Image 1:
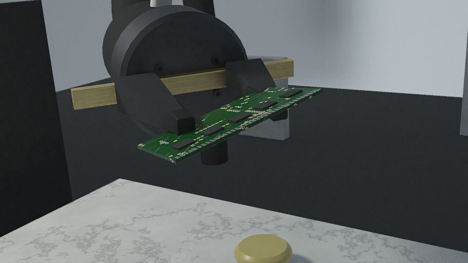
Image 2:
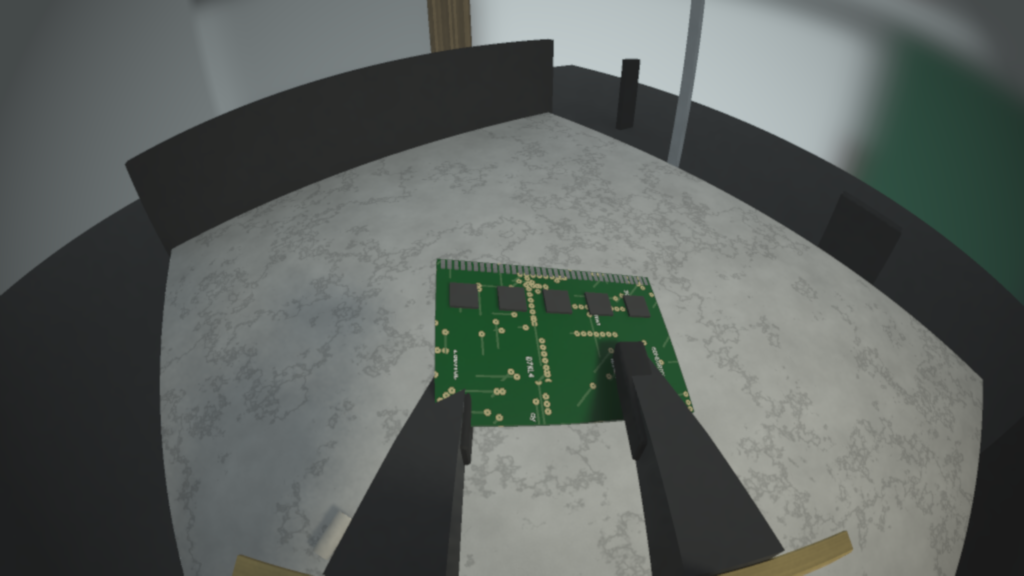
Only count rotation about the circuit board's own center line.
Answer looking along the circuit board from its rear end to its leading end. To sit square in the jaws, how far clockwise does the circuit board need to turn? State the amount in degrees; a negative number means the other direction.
-14
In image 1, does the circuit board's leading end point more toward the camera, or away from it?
toward
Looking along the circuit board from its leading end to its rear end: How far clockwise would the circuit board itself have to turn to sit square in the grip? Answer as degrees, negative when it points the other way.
14
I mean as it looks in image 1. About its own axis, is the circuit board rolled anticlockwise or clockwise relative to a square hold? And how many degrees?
anticlockwise, 14 degrees
